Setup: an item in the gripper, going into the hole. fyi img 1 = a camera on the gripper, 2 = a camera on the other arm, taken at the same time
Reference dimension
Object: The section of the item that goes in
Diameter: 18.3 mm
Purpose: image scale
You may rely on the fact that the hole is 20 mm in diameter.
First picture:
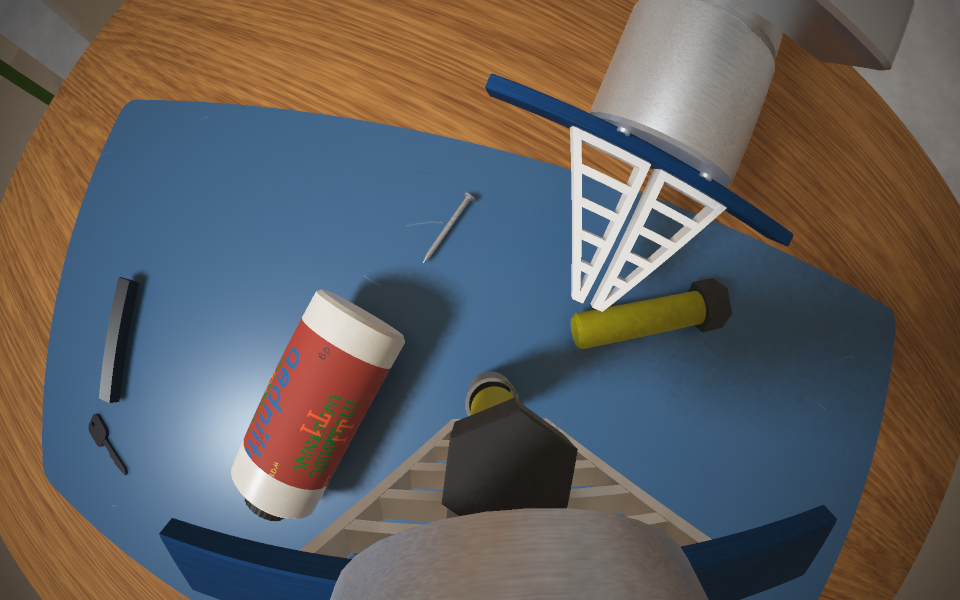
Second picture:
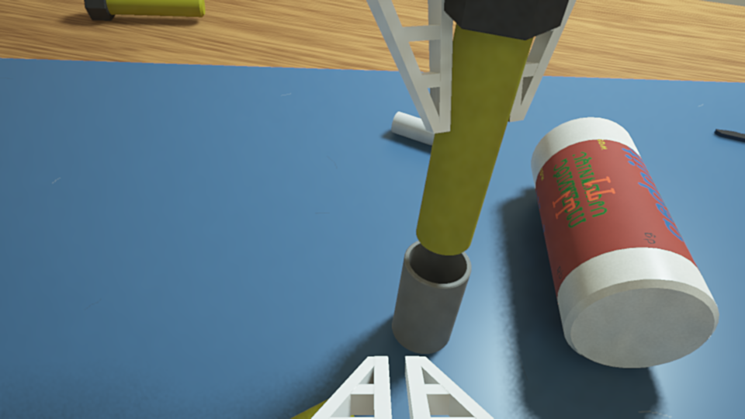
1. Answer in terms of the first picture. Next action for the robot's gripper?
It's lined up and straight, so guide it straight in.
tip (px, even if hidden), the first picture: (494, 408)
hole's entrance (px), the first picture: (492, 404)
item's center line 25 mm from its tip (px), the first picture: (496, 420)
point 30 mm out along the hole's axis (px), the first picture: (495, 417)
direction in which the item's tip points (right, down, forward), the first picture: [0.00, 0.11, 0.99]
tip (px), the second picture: (442, 239)
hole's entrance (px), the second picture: (437, 261)
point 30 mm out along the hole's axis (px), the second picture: (454, 193)
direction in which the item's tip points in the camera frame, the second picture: [-0.08, 0.75, 0.65]
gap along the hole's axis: 10.6 mm
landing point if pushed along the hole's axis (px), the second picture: (437, 261)
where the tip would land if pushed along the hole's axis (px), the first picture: (493, 404)
